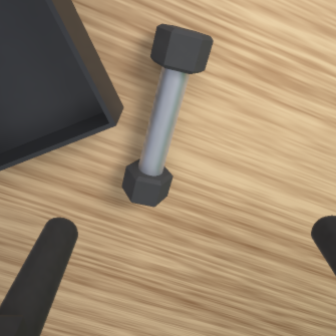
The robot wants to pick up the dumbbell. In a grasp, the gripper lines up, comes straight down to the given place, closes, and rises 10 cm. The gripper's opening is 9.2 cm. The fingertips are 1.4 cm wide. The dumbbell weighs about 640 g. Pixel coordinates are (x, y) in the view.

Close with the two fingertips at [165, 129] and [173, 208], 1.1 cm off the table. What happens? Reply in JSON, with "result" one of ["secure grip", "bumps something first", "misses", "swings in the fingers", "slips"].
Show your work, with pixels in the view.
Way in: a finger hits the dumbbell at [162, 126].
Answer: {"result": "bumps something first"}
